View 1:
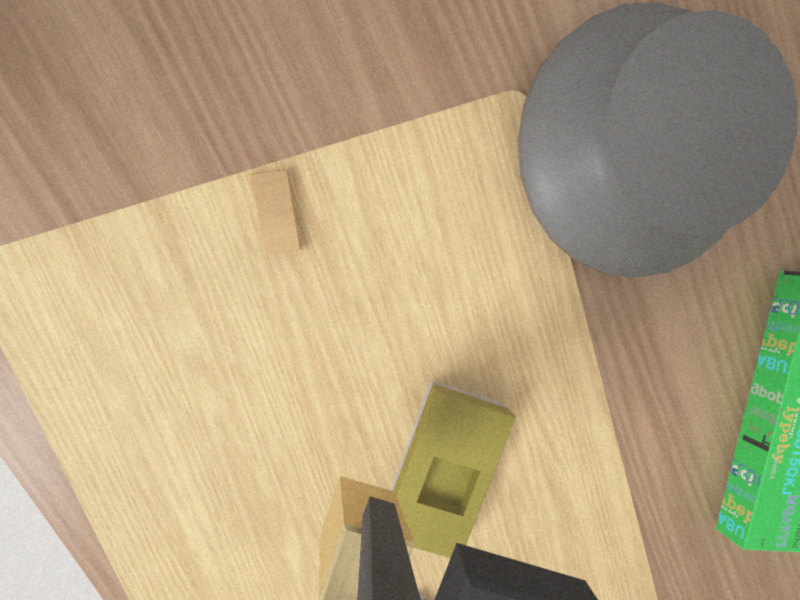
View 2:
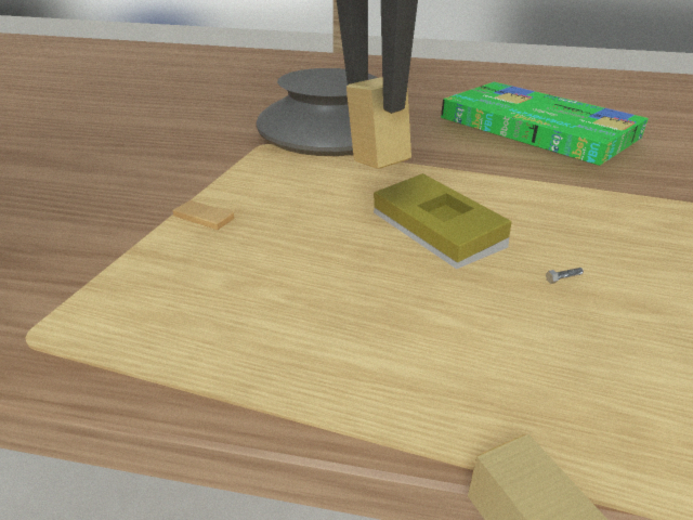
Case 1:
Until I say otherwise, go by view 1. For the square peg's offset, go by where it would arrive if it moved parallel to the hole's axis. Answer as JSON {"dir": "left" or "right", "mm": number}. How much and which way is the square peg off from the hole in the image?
{"dir": "left", "mm": 38}
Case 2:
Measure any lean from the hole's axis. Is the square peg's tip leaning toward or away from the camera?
It's leaning away from the camera.
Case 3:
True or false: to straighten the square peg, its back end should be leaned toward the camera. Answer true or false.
false
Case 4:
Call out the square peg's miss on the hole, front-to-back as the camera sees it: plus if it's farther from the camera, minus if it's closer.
-23 mm
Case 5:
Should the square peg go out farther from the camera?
Yes
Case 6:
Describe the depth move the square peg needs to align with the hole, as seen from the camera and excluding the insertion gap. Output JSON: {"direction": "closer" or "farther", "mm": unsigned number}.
{"direction": "farther", "mm": 23}
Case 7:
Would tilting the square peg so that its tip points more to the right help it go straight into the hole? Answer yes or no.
yes
